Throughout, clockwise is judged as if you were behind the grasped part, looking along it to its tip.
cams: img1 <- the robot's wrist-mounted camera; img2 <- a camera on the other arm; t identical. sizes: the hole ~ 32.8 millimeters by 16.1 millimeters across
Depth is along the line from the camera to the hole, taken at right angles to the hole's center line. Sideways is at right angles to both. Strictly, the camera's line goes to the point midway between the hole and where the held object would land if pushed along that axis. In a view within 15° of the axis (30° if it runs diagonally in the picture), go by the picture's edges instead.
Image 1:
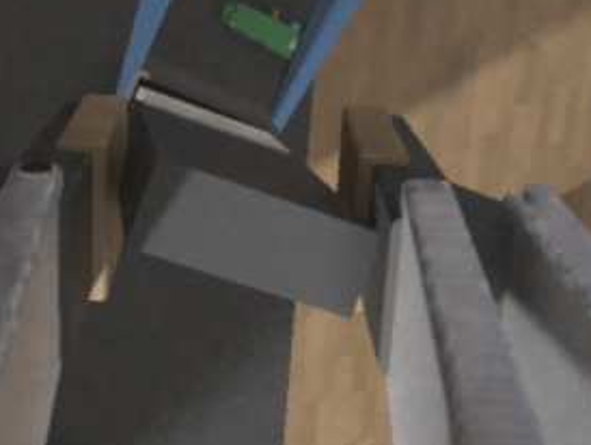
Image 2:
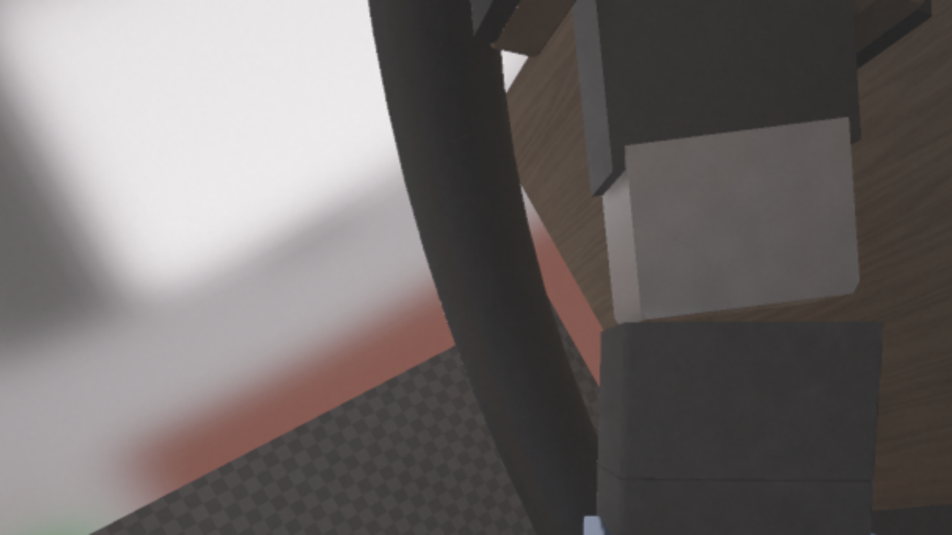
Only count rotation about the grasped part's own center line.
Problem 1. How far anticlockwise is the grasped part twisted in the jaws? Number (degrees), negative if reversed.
-19
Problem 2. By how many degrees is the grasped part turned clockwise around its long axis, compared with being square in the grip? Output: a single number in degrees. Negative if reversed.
19
